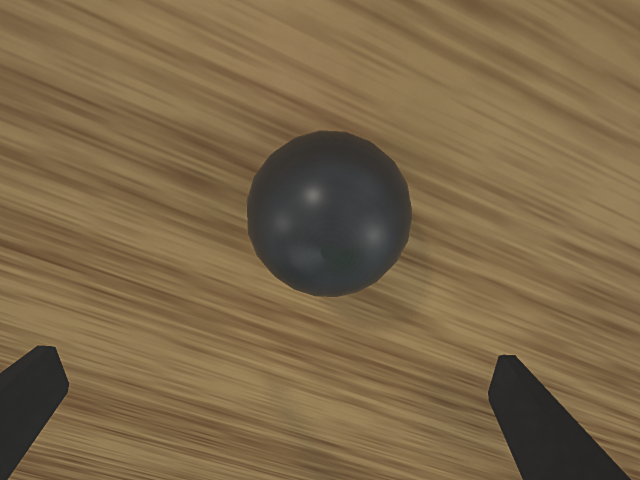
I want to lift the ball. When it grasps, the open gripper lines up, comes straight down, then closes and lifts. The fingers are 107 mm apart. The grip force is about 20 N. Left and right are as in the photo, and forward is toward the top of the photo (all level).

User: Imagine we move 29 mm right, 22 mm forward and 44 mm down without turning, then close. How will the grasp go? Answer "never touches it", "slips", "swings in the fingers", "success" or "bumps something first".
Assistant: success
